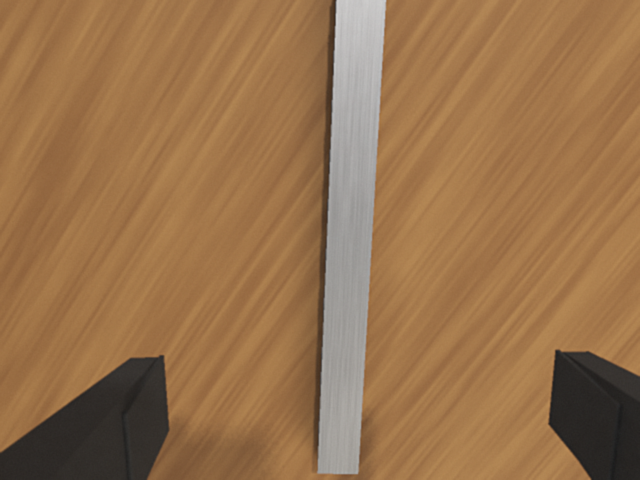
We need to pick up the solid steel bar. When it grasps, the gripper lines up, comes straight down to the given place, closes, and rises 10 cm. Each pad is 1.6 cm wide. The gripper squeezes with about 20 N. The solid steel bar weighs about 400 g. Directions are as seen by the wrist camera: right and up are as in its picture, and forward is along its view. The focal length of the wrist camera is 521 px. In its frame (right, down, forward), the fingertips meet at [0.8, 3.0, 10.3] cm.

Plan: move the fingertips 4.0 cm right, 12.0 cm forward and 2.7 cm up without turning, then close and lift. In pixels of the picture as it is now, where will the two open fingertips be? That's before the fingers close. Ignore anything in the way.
[344, 247] and [521, 245]

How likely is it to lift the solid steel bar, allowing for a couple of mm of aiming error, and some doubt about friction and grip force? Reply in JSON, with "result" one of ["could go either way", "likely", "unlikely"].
{"result": "unlikely"}

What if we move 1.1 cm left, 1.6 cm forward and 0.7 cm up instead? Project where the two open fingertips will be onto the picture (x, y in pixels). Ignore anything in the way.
[140, 342] and [473, 337]

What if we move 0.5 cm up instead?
[167, 365] and [551, 360]

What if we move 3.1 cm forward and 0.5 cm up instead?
[202, 336] and [498, 333]

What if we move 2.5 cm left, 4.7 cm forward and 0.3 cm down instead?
[128, 356] and [393, 352]

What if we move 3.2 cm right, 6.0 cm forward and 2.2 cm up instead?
[326, 266] and [568, 264]
